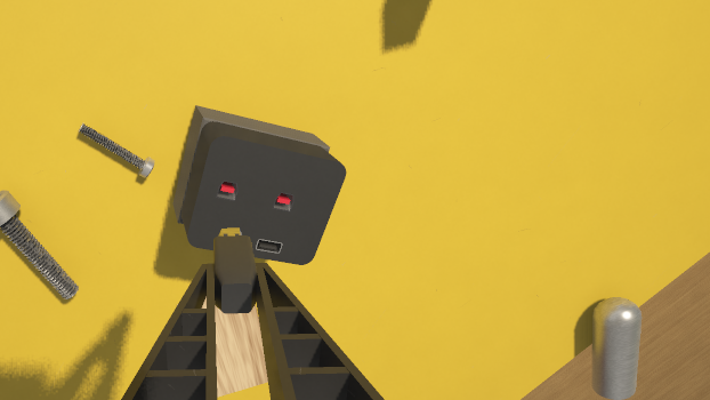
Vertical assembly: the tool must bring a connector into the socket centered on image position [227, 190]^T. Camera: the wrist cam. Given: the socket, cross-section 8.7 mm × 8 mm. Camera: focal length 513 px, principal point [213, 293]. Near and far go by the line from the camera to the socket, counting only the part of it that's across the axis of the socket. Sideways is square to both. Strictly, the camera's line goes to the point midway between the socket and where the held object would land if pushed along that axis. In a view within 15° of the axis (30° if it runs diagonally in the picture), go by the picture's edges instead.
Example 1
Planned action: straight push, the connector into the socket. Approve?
Not yet. Tilt the connector's tail end 7° right and 6° farther from the camera, pivoting on its leading end. Turn it 15° clockwise, as seen from its tail end. Move the connector 7.1 mm right and 20.7 mm farther from the camera. Then guide it straight in.
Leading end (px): [230, 238]
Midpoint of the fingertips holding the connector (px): [234, 275]
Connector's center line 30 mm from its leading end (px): [234, 282]
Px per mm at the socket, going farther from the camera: 2.0
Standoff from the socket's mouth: 85.3 mm
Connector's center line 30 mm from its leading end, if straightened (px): [251, 285]
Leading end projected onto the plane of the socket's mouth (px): [195, 159]
